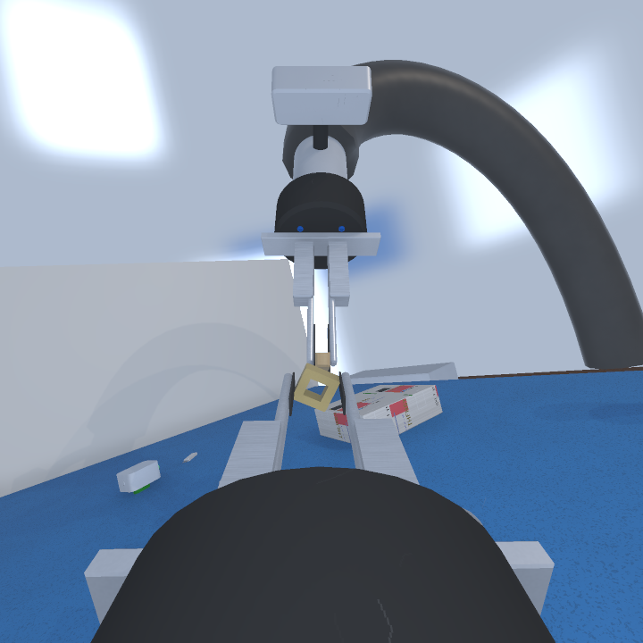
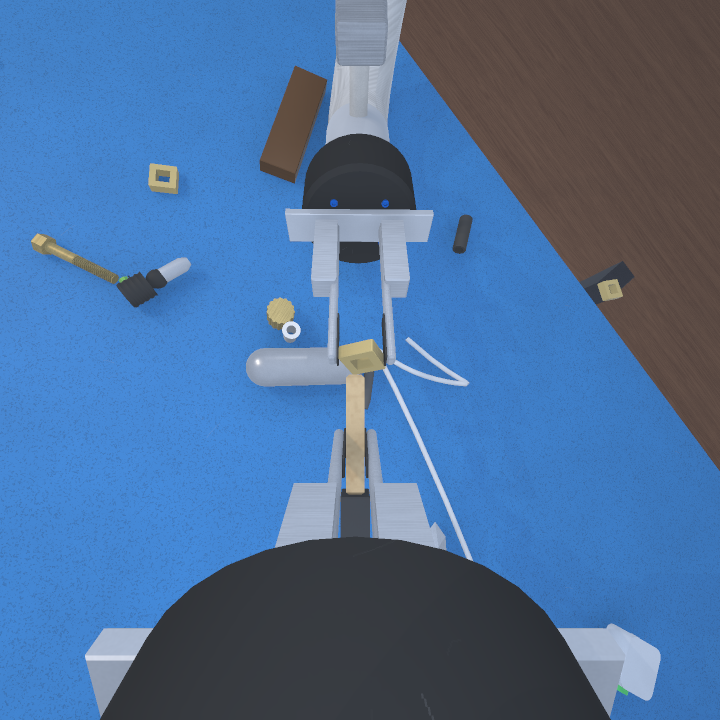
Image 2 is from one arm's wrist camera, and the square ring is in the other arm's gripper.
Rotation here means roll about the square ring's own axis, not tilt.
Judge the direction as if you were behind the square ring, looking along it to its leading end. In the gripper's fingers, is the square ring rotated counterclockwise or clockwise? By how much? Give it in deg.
25 degrees clockwise

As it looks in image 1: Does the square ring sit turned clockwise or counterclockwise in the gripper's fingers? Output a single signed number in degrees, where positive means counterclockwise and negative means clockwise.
-25

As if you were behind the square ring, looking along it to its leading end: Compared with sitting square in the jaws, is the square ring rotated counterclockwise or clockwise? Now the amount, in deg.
25 degrees clockwise
